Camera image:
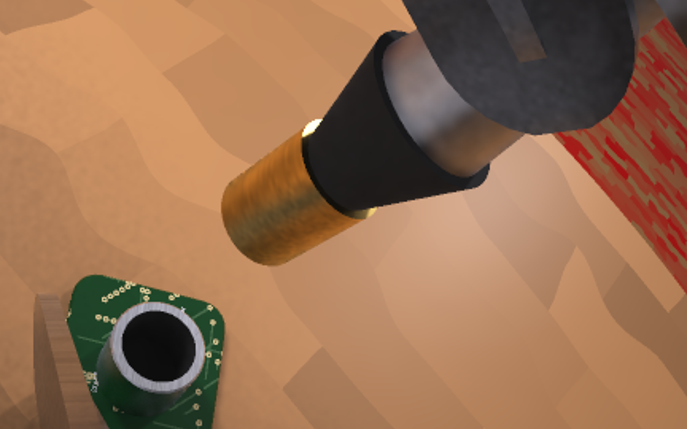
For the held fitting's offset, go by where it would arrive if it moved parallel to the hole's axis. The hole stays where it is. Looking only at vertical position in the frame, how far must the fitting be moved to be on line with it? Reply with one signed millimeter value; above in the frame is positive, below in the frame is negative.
+2.2 mm
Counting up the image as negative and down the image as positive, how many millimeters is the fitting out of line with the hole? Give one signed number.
+2.2 mm
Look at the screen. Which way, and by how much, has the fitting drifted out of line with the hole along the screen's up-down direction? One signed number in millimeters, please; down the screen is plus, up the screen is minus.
+2.2 mm
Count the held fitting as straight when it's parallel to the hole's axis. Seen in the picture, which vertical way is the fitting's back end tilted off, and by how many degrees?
Down, 6°
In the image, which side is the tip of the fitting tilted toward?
Left
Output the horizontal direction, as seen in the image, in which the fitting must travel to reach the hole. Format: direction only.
left
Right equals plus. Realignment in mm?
-1.1 mm
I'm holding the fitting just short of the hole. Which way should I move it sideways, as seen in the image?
Left.
